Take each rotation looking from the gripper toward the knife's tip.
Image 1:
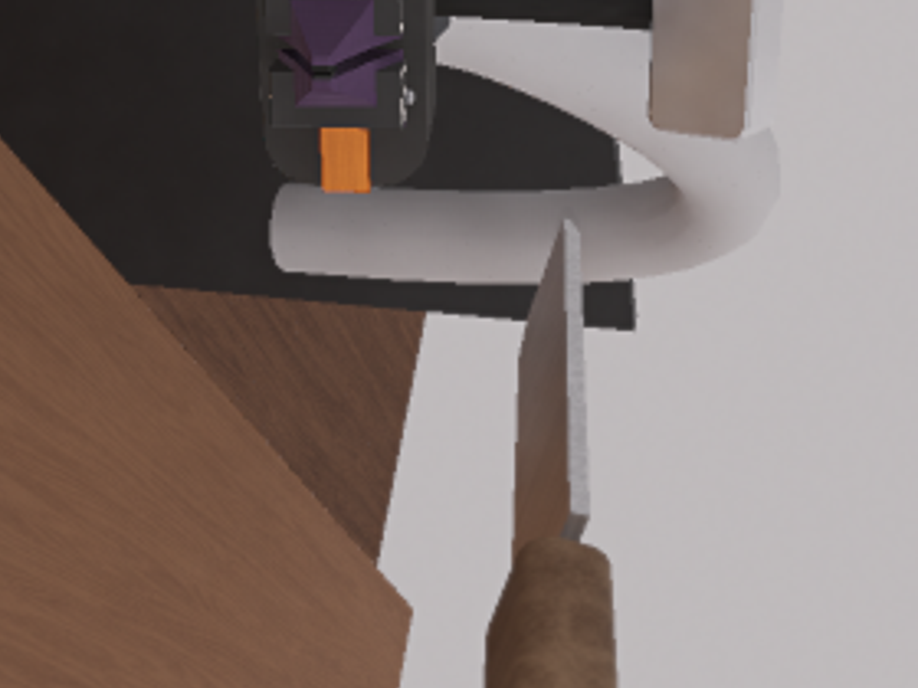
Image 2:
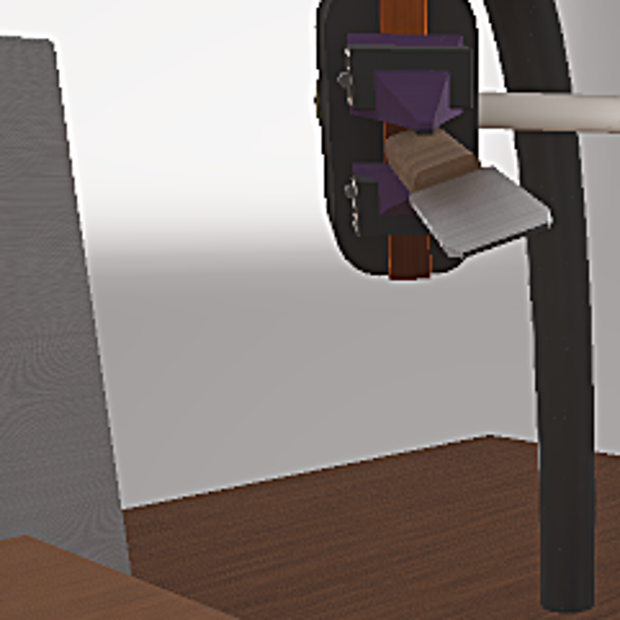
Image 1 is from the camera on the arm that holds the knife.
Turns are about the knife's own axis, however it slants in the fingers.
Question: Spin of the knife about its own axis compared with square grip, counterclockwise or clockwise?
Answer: Clockwise
